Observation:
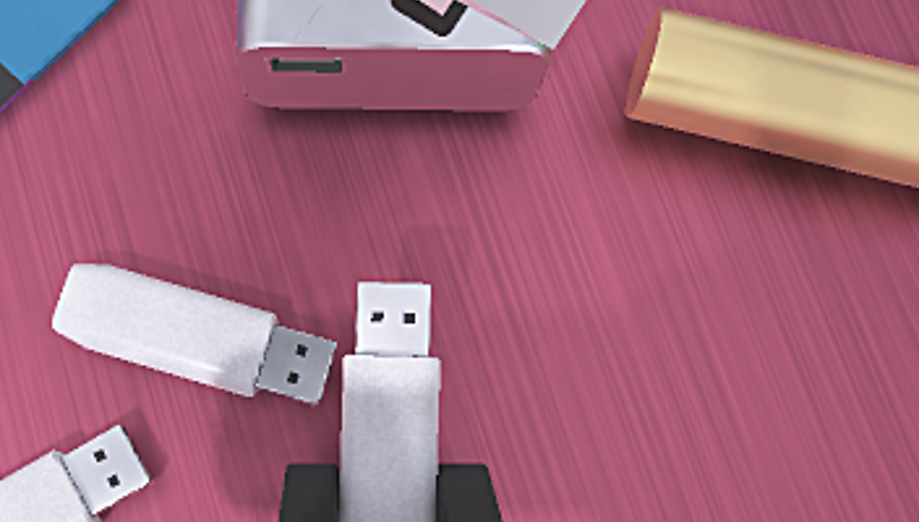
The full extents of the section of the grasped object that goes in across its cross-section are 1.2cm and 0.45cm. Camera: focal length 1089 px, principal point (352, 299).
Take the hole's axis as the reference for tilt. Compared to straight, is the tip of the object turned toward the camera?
Yes

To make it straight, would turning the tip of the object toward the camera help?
No

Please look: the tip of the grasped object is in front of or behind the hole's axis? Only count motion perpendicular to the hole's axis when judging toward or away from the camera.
in front

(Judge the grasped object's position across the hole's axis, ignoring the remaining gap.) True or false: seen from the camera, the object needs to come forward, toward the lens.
False

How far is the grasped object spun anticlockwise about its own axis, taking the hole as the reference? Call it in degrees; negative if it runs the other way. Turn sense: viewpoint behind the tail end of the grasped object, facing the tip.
0

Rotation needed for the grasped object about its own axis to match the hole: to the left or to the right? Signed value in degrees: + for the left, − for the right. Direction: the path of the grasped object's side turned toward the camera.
0
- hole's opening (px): (306, 65)
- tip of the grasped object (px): (394, 283)
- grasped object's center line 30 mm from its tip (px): (388, 465)
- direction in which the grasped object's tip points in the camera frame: [0.03, -1.00, 0.03]
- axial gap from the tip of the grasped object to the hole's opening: 40.7 mm
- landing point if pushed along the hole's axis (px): (395, 55)
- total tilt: 11 degrees
